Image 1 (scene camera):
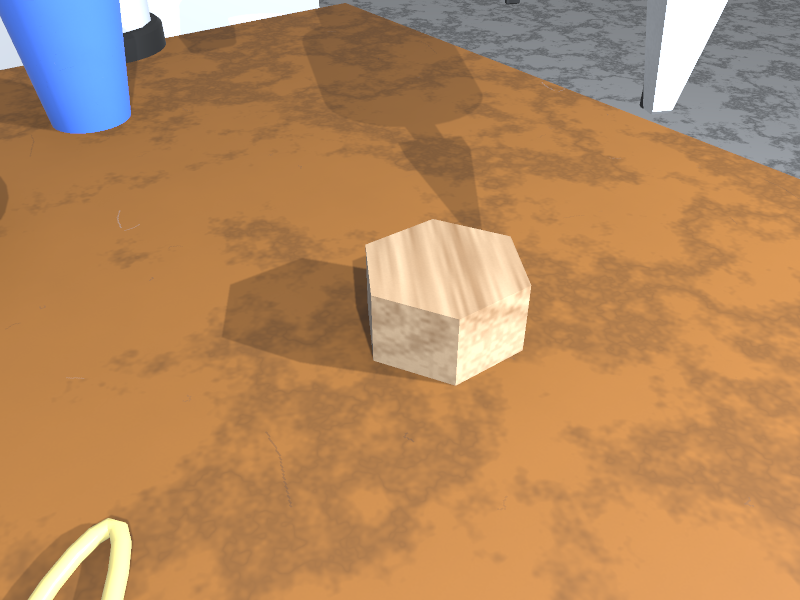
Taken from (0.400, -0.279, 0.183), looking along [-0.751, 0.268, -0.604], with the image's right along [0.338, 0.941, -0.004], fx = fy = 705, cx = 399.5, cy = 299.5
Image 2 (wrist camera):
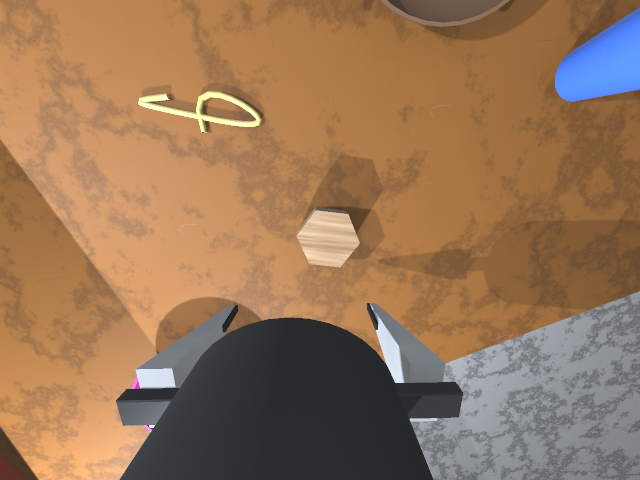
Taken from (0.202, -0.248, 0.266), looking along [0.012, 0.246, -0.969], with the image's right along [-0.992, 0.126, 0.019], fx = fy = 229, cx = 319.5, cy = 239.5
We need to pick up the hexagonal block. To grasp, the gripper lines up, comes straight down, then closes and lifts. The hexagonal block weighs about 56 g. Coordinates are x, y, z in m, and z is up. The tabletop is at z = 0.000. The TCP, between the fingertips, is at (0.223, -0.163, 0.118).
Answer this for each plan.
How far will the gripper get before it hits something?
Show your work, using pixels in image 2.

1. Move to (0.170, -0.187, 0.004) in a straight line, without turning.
Path of the gripper's tip: (302, 306) to (349, 231)
Height above the table: 0.118 m to 0.004 m
After 0.099 m, a finger hits the hexagonal block at (299, 241).
Answer: About 0.099 m
